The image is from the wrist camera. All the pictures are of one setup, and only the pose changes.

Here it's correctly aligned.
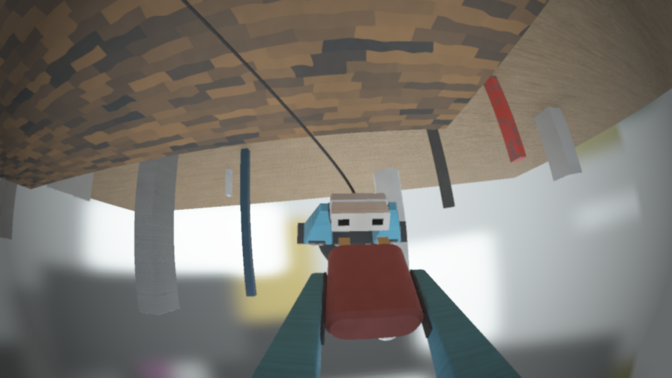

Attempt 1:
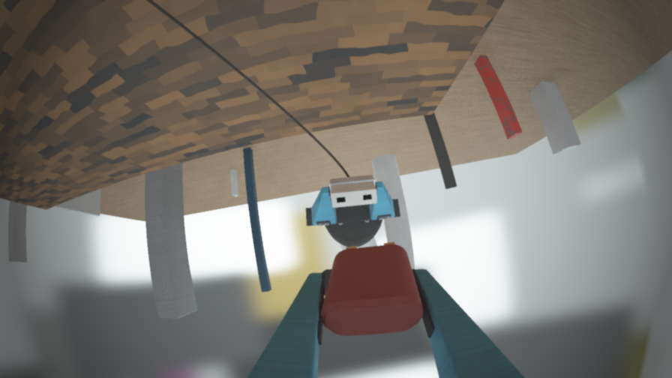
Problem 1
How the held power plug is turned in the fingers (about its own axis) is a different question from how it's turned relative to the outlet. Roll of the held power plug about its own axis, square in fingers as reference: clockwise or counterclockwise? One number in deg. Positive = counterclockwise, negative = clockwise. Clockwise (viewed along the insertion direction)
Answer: 8
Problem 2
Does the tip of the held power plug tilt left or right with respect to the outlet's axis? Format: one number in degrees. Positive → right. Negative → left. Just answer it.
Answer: 5
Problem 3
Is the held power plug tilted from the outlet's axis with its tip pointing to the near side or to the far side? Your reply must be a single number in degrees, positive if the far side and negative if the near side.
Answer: 13

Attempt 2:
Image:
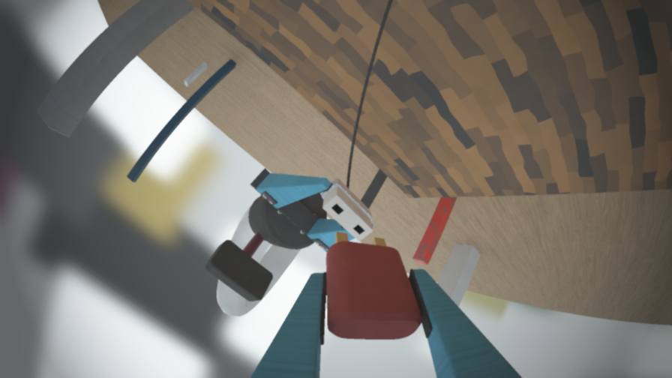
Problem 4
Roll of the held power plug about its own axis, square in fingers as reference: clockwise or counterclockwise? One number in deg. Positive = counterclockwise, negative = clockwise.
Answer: -14
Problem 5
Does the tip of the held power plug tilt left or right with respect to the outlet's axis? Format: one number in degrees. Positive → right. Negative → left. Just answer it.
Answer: -2
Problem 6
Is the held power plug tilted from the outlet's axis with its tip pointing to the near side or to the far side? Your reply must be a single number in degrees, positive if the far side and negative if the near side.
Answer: -3

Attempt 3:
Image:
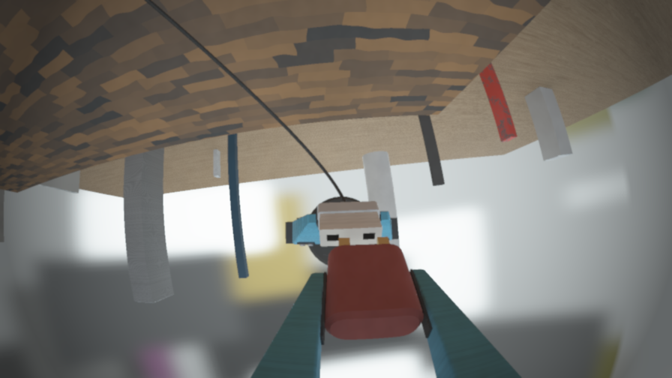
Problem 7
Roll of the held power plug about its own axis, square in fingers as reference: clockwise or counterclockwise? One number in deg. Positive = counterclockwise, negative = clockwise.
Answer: 0
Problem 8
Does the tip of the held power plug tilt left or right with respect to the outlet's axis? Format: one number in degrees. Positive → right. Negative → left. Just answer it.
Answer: 2
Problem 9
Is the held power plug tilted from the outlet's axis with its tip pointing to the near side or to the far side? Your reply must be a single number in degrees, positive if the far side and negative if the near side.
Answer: 6
